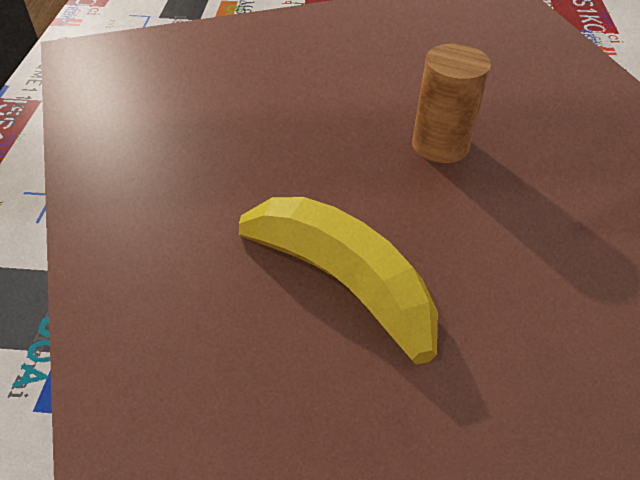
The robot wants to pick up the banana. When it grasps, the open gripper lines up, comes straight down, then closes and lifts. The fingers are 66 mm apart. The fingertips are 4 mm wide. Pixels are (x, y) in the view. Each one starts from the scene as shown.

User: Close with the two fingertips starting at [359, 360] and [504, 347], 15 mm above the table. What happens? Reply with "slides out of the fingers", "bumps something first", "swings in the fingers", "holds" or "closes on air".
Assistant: closes on air

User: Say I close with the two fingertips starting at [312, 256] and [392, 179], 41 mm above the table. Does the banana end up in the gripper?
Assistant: No.

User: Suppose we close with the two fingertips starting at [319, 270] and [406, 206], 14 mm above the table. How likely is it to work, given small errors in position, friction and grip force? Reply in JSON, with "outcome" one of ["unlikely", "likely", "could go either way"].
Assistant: {"outcome": "could go either way"}

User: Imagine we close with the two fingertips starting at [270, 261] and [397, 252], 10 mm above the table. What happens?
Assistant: It's held firmly, and lifts cleanly.

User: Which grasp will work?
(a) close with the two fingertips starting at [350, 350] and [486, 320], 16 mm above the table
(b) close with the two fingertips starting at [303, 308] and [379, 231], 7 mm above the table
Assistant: (b)
